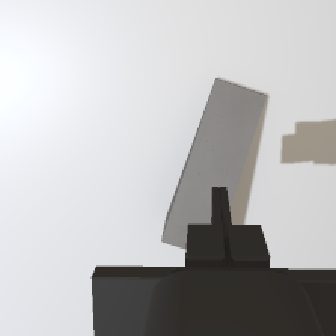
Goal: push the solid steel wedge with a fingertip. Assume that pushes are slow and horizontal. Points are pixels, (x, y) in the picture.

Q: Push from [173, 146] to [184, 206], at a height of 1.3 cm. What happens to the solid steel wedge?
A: It slides, and turns counterclockwise by about 10° (seen from above).
